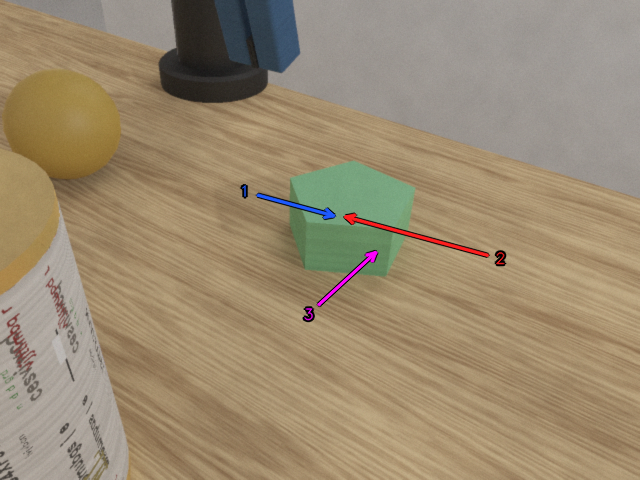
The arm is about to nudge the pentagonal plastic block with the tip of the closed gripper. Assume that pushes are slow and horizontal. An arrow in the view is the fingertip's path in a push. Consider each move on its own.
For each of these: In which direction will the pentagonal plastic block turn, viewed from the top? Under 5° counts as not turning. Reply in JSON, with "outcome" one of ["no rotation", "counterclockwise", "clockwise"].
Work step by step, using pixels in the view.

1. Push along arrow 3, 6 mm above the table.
Center of mass: (349, 217)
Path: (318, 304) to (375, 252)
Looking along the push, its line passes 22 mm right of the center of mass.
Pushing on the right turns it counterclockwise.
Answer: {"outcome": "counterclockwise"}

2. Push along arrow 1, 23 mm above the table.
Center of mass: (349, 217)
Path: (258, 195) to (333, 215)
Looking along the push, its line passes 14 mm right of the center of mass.
Pushing on the right turns it counterclockwise.
Answer: {"outcome": "counterclockwise"}
